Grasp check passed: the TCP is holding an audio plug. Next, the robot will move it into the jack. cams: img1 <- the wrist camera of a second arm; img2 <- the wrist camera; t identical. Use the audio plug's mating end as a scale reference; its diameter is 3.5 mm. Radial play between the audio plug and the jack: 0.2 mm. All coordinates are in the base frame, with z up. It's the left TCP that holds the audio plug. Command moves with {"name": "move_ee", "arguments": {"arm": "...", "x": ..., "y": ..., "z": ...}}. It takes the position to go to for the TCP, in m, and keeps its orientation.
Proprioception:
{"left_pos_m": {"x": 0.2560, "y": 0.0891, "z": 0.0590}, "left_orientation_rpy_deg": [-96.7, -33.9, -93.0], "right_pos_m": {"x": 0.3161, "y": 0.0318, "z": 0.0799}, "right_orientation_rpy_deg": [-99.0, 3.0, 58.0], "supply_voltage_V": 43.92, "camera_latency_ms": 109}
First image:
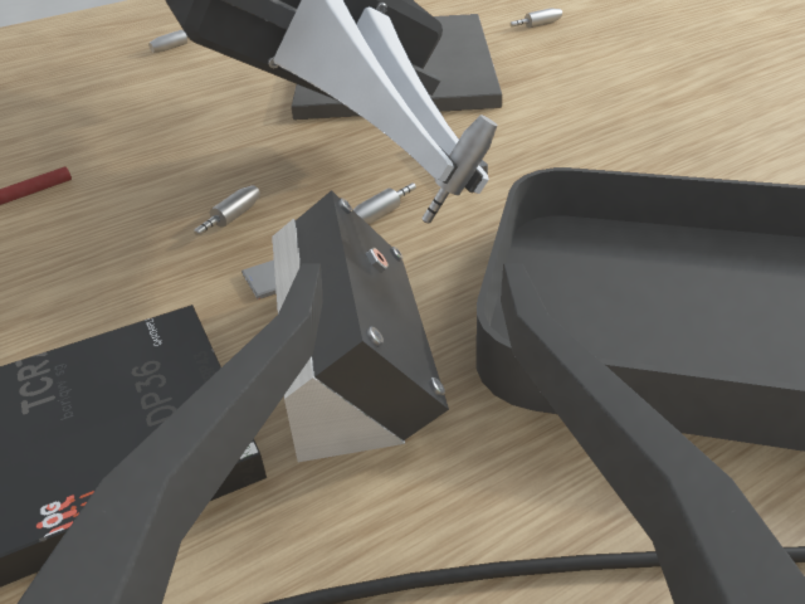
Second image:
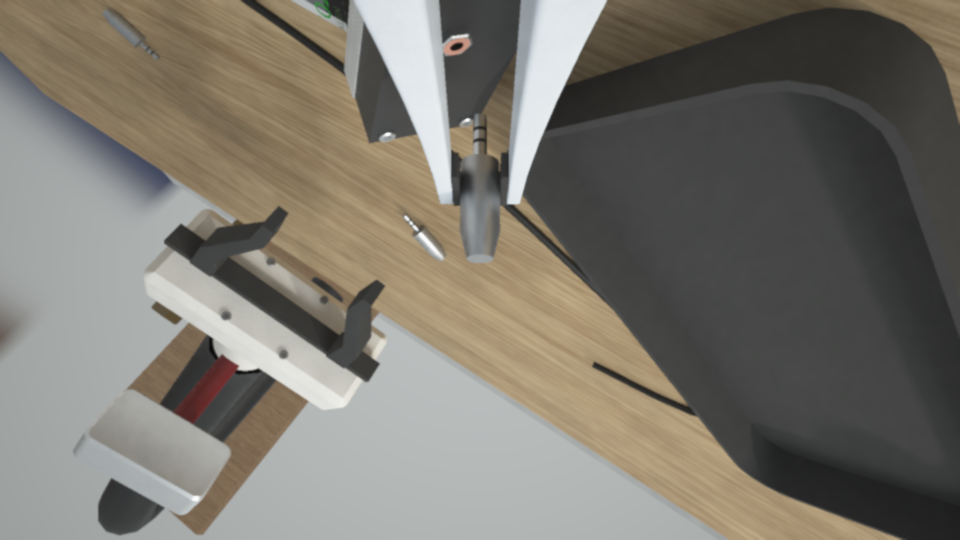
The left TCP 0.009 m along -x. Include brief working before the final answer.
Now at {"x": 0.2560, "y": 0.0891, "z": 0.0590}
Move by {"x": -0.0090, "y": 0.0000, "z": 0.0000}
x: 0.2560 - 0.0090 = 0.2470
y: 0.0891 + 0.0000 = 0.0891
z: 0.0590 + 0.0000 = 0.0590
Answer: {"name": "move_ee", "arguments": {"arm": "left", "x": 0.2470, "y": 0.0891, "z": 0.0590}}
